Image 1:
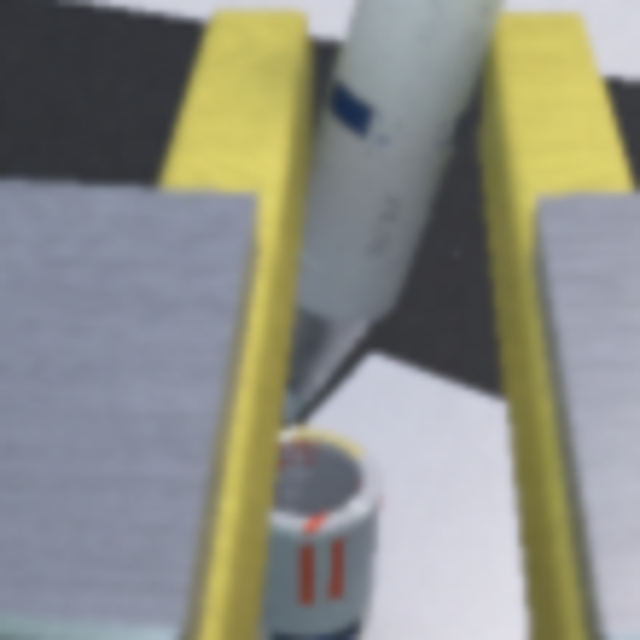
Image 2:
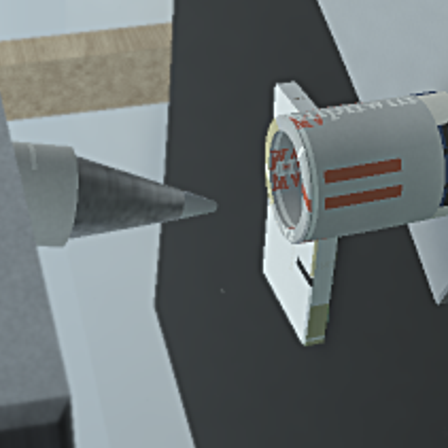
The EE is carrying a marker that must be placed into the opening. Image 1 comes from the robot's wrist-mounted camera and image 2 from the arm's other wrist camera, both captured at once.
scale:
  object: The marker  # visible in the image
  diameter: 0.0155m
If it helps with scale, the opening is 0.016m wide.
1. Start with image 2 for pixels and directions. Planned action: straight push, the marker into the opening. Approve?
No. Tilt the marker's rear end 11° toward the bottom of the picture and 7° to the far side, pivoting on its leading end. Shift the marker 2.5 mm toward the top of the picture. Then guide it straight in.
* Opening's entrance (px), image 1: (305, 476)
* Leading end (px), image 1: (288, 417)
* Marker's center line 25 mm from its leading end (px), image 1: (337, 277)
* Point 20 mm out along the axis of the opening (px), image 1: (308, 369)
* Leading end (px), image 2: (215, 206)
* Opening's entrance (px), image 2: (285, 179)
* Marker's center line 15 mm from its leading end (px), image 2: (125, 201)
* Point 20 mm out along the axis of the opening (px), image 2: (165, 197)
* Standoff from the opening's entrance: 12.0 mm
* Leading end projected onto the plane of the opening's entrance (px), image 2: (286, 195)
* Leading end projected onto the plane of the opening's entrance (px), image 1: (288, 479)
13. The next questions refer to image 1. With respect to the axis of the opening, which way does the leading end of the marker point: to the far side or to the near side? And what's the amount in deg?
Far side, 1°
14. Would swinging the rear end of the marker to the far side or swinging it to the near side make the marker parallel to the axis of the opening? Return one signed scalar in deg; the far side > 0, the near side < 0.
1
